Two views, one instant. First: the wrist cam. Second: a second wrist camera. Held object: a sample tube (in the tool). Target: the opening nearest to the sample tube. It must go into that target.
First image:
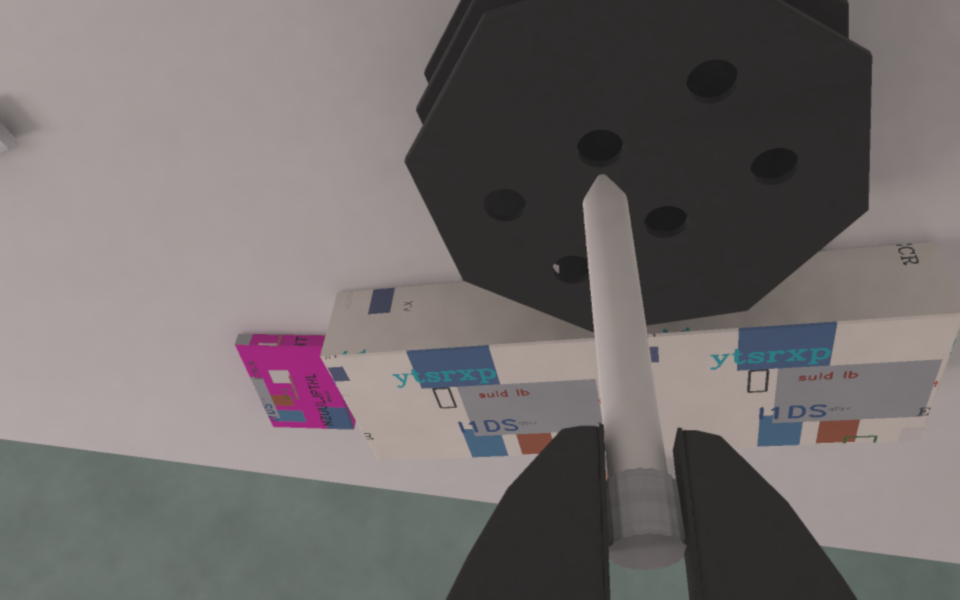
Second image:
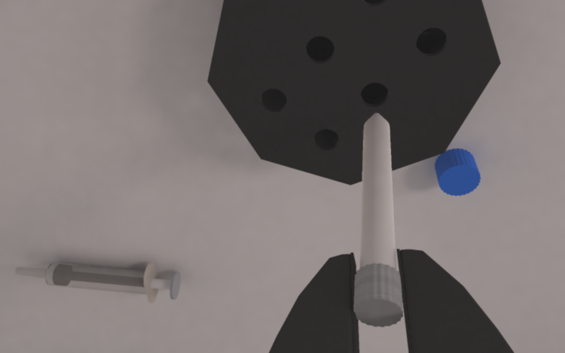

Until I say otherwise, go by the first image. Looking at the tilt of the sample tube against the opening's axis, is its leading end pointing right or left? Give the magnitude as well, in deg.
left, 3 degrees
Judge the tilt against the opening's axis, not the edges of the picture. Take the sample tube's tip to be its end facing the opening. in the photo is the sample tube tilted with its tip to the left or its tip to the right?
left
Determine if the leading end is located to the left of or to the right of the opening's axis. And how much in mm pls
right, 0.2 mm
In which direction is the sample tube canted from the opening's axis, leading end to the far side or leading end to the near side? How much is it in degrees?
far side, 1 degree
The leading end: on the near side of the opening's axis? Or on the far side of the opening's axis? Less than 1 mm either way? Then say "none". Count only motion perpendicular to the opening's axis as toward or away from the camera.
near side
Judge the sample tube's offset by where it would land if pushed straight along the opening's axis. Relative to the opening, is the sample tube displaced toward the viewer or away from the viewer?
Toward the viewer
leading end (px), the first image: (602, 178)
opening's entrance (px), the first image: (600, 148)
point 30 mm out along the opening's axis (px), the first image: (603, 253)
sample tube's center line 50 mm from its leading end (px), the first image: (627, 386)
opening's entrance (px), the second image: (374, 95)
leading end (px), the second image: (376, 115)
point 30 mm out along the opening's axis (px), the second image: (379, 143)
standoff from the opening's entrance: 11.2 mm
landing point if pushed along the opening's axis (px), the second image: (374, 98)
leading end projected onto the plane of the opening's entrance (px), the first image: (600, 142)
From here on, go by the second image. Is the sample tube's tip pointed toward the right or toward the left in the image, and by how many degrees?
Toward the right, 3°
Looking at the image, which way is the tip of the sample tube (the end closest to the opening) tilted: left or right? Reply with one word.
right
